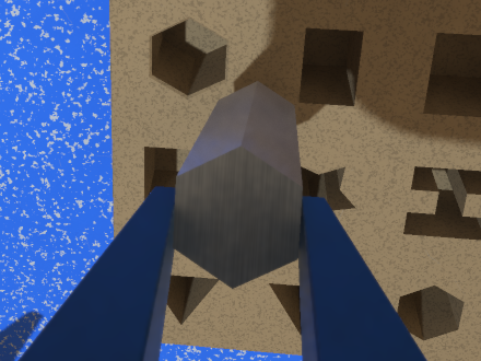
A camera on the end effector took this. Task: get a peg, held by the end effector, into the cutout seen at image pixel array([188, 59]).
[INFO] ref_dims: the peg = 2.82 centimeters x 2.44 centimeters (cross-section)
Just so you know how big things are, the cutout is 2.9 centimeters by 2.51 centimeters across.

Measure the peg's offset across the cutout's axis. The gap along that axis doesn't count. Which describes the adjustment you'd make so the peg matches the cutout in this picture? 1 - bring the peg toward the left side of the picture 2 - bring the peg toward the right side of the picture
1

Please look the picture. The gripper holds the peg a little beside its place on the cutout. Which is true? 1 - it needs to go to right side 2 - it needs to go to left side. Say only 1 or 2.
2

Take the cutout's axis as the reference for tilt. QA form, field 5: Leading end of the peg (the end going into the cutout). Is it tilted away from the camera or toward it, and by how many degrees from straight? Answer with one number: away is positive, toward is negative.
20°

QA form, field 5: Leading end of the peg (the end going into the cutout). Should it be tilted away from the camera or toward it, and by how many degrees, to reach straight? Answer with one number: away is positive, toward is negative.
-20°

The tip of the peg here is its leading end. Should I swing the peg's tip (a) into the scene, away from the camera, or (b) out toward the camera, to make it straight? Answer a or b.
b

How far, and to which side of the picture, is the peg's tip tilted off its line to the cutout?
4° to the right

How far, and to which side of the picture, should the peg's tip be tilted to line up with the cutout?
4° to the left

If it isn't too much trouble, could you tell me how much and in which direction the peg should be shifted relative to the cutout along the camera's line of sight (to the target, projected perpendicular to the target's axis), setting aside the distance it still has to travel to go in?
13 mm toward the camera

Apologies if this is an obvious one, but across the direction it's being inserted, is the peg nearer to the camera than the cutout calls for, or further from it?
further

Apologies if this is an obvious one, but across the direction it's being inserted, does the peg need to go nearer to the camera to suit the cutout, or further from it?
nearer
